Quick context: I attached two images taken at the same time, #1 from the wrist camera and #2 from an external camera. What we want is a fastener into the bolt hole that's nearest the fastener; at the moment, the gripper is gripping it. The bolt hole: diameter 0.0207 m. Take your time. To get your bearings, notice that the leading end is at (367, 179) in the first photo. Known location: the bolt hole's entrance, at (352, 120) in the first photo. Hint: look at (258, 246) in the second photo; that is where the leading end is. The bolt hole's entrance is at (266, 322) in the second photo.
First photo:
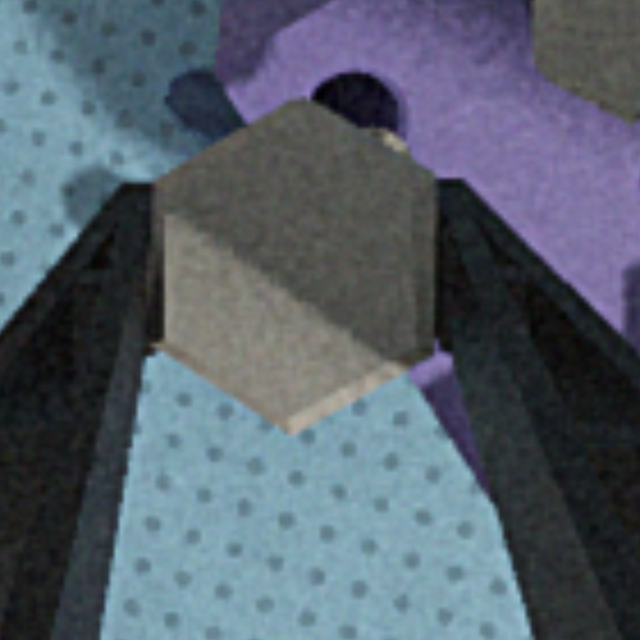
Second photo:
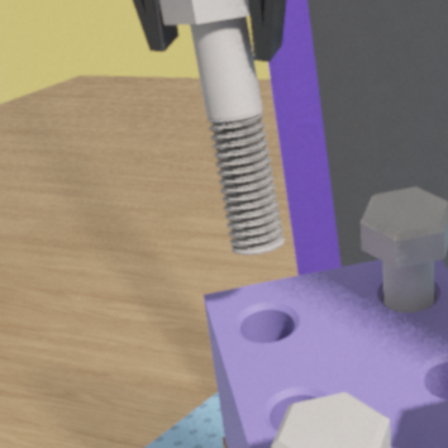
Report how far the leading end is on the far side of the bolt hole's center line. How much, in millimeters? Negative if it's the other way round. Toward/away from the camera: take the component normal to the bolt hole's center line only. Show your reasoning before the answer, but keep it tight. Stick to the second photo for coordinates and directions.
The second photo: leading end at (258, 246), bolt hole at (266, 322)
The first photo: leading end at (367, 179), bolt hole at (352, 120)
Let g be the gap along the axis, d the offset away from the second photo's camera, and s the offset to the right in the second photo
s ≈ 0.0 mm
In the second photo it looks 27.4 mm out along the axis: 0.78 g + 0.62 d = 27.4
In the first photo it looks 11.2 mm out along the axis: 0.33 g - 0.93 d - 0.15 s = 11.2
Solving: g = 34.9 mm, d = 0.3 mm
Final answer: 0.3
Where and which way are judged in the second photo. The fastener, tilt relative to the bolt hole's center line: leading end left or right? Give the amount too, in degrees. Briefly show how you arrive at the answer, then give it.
Leading end at (258, 246)
50 mm back along its center line: (234, 109)
If it were straight, that would be at (244, 124)
The difference has a component of 9.0 px left
At about 2.96 px/mm, that's 9.0 / 2.96 = 3.0 mm
Its back end leans asin(3.0 / 50) = 3° that way, so its leading end points right
Final answer: right, 3°
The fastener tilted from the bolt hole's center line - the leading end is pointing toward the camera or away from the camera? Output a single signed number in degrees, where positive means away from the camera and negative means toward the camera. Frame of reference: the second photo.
-19
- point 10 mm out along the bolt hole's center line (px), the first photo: (356, 135)
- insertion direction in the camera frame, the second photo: [0.03, 0.80, 0.60]
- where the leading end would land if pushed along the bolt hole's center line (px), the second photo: (266, 321)
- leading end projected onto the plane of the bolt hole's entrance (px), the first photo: (352, 118)
